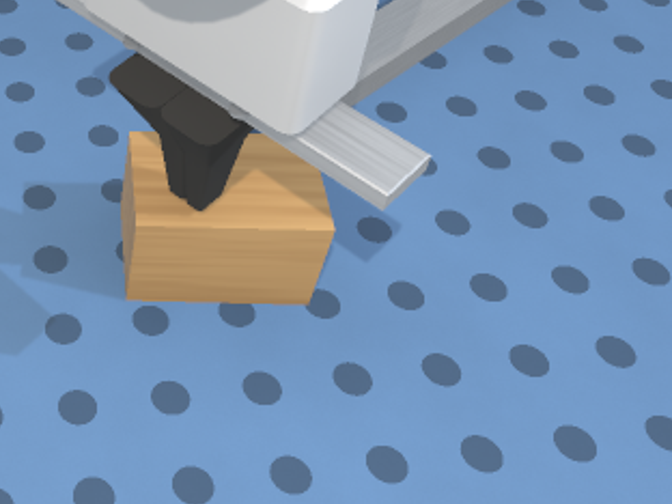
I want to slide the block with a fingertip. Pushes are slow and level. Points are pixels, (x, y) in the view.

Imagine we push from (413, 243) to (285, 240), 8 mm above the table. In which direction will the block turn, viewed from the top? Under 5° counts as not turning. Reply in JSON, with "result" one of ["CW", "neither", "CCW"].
{"result": "neither"}
